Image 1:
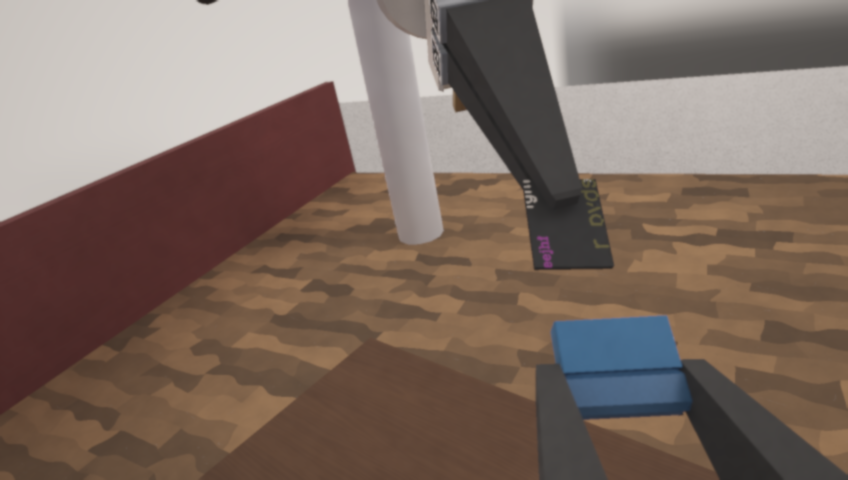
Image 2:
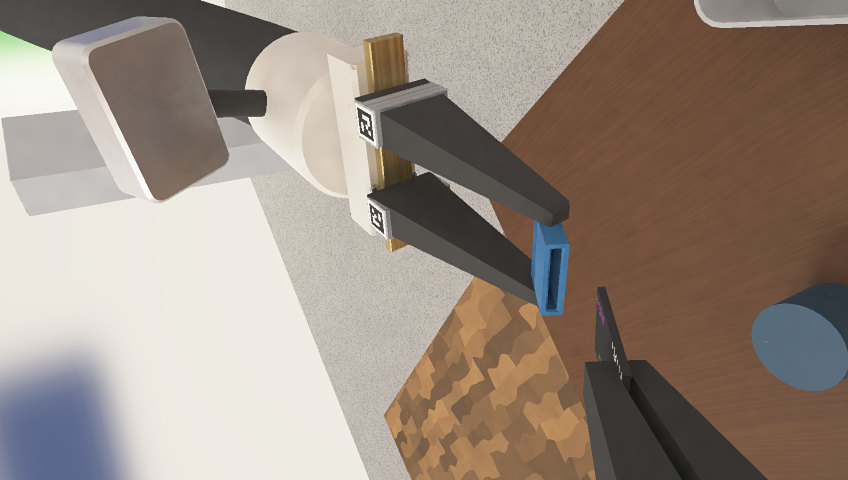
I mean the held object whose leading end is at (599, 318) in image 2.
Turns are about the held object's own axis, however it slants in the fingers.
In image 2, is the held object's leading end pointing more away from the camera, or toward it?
away
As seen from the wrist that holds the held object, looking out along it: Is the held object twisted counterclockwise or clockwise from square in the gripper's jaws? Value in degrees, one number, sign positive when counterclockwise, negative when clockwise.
4
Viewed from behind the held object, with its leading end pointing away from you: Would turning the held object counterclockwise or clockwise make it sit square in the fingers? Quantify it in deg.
4° clockwise
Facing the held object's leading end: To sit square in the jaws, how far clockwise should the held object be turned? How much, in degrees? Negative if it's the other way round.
-4
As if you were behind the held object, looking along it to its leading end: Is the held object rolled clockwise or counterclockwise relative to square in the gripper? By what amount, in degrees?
4° counterclockwise
